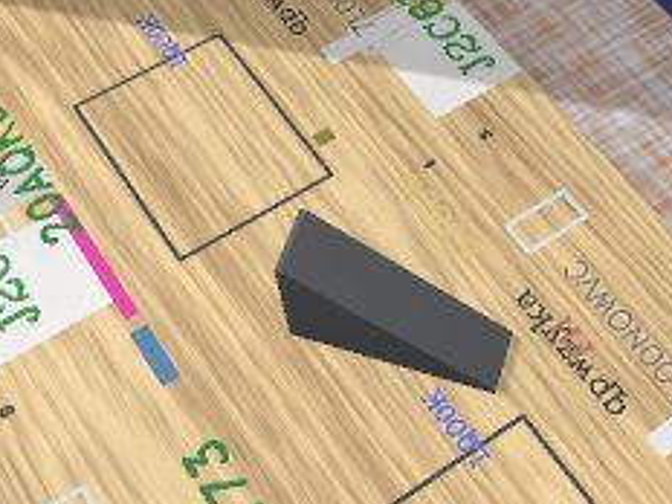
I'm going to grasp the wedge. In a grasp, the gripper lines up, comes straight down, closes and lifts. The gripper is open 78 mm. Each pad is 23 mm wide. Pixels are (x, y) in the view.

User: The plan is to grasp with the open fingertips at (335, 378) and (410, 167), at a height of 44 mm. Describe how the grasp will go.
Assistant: The fingers miss it, and close on air.
